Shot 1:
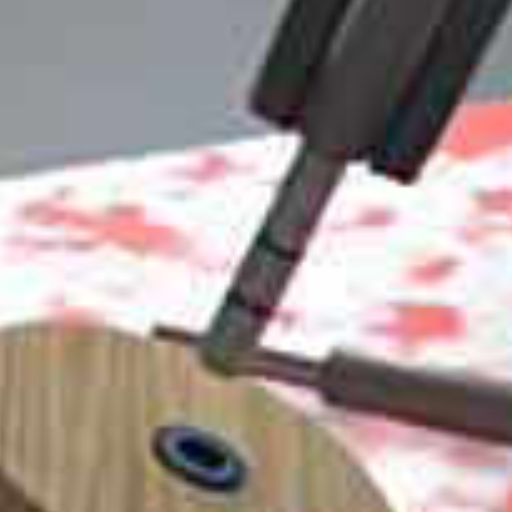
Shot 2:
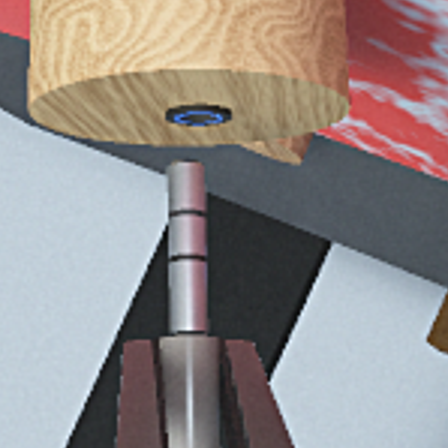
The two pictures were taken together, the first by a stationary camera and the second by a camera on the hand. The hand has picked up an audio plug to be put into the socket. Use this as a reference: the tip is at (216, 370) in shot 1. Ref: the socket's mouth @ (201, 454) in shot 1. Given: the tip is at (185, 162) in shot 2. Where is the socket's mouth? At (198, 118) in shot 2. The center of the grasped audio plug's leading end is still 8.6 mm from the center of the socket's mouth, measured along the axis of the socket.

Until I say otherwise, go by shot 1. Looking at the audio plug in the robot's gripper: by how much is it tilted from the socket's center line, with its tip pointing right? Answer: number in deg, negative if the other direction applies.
-0.1

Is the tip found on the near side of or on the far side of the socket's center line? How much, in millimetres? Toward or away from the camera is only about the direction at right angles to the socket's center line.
4 mm to the far side

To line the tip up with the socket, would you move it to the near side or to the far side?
near side

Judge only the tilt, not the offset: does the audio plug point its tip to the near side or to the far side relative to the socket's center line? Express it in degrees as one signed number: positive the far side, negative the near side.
-5.9

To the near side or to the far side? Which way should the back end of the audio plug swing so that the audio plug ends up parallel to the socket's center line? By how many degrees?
5.9° to the near side
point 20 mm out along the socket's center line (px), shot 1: (273, 310)
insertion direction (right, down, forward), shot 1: [-0.44, 0.85, 0.29]
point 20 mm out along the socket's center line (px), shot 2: (200, 232)
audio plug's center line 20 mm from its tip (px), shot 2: (188, 278)
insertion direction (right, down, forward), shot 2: [0.00, -1.00, 0.04]
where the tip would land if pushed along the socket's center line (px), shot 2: (185, 113)
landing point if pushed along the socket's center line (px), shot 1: (186, 430)
